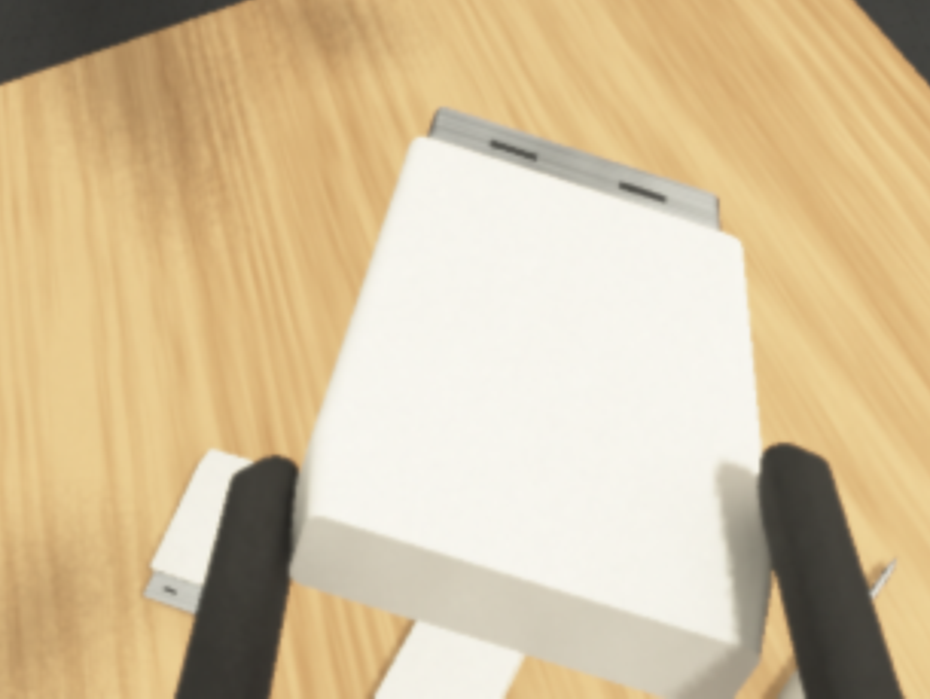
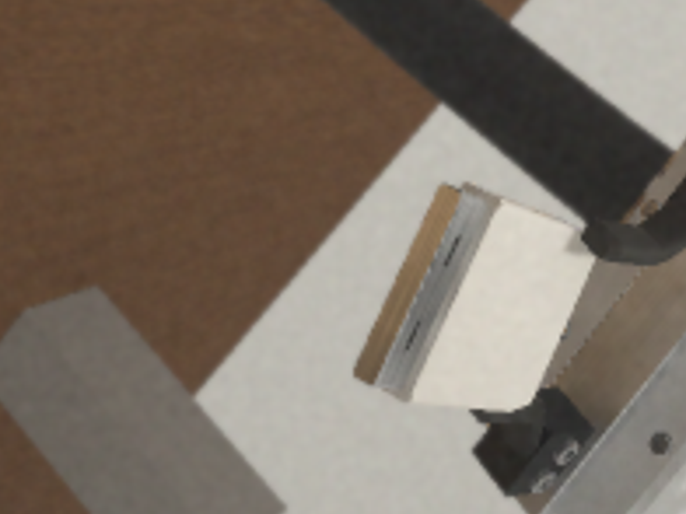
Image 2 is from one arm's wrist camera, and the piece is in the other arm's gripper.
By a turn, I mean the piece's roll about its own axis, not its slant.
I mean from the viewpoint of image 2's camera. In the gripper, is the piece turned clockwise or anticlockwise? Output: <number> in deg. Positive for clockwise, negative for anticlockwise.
-18.4

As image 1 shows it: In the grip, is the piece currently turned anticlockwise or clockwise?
clockwise
